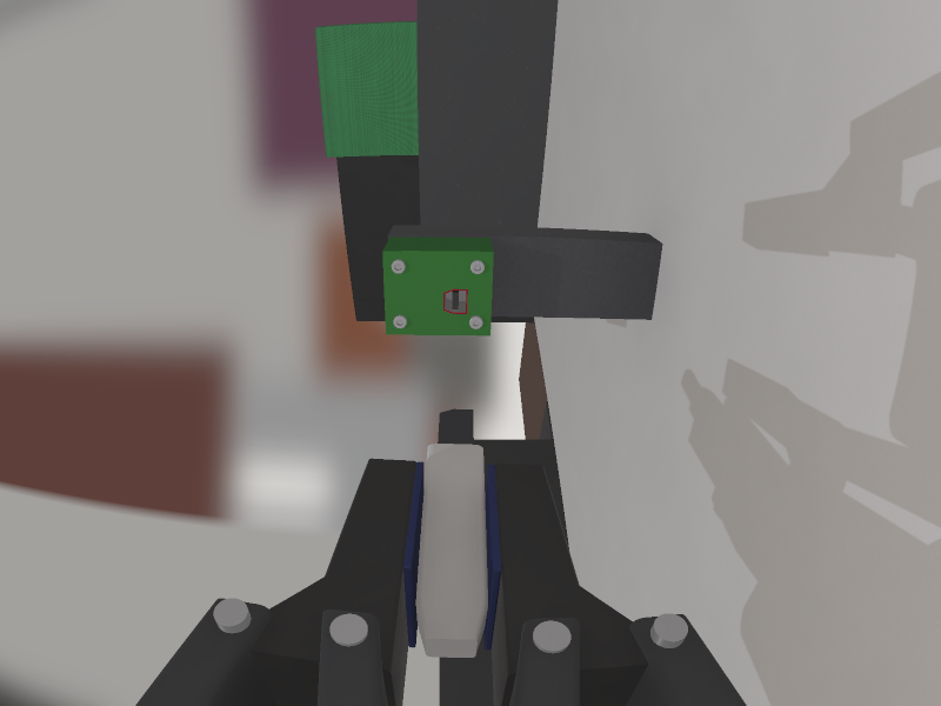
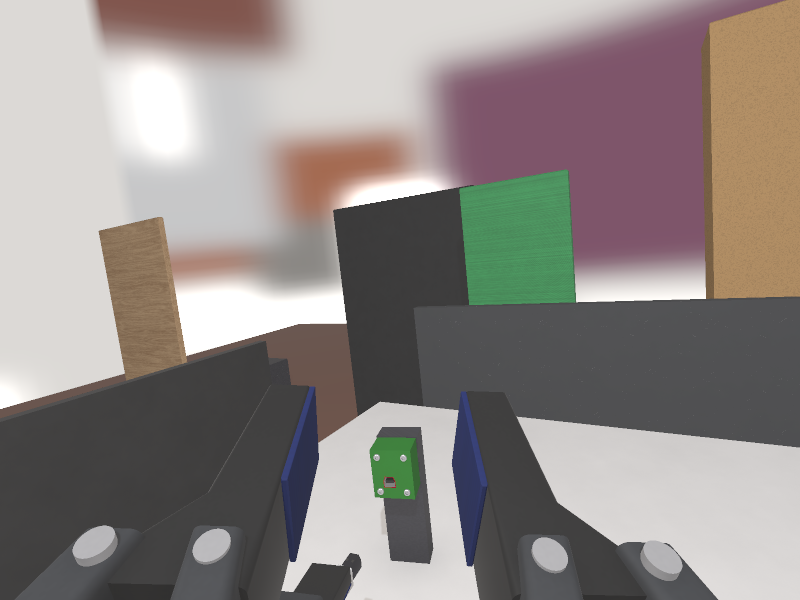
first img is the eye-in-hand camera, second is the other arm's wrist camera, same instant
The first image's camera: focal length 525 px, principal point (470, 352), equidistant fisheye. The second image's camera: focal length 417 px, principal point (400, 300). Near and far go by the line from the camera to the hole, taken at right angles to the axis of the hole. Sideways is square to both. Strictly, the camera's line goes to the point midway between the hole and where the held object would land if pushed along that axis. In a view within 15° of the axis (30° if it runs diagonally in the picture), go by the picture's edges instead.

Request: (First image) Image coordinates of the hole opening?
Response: (455, 301)

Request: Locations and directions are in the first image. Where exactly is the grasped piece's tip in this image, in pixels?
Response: (456, 422)

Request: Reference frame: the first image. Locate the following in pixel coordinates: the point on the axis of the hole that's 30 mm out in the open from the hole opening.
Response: (454, 335)

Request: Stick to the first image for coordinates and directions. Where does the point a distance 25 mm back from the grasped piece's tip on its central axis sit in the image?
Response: (453, 510)

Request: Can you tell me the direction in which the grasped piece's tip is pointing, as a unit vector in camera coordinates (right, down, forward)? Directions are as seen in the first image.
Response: [0.00, -0.56, 0.83]

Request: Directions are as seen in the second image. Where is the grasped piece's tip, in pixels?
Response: (355, 559)

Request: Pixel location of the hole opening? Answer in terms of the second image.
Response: (389, 482)

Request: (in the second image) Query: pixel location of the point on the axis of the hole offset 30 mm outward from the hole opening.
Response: (378, 506)

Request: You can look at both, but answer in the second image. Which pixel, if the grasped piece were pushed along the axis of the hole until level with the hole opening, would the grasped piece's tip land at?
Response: (390, 483)

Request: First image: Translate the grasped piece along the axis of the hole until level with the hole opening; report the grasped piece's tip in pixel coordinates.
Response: (457, 300)

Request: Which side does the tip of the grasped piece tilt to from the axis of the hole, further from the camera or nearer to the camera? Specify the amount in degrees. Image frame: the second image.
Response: 3° nearer
